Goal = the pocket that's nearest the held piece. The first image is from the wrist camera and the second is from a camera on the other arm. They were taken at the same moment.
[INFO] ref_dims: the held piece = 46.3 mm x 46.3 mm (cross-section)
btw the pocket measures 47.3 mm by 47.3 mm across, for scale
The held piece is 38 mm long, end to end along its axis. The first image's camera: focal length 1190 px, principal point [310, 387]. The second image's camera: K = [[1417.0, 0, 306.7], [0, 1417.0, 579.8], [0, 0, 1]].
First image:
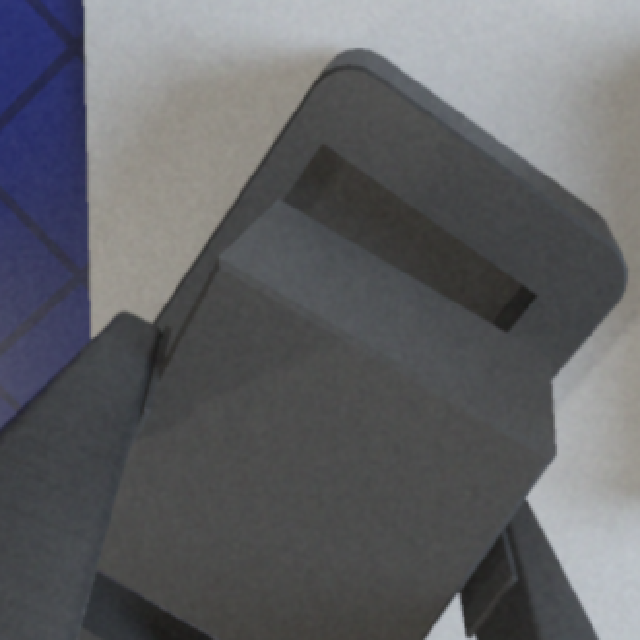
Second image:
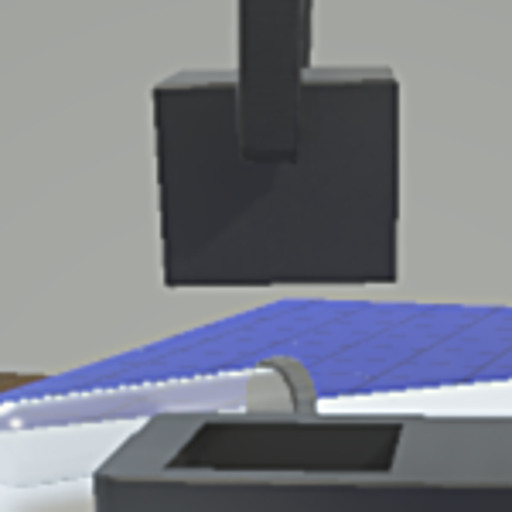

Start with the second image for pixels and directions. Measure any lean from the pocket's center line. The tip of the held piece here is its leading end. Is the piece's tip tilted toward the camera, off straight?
No.
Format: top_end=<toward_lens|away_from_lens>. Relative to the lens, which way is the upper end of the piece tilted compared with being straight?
top_end=toward_lens
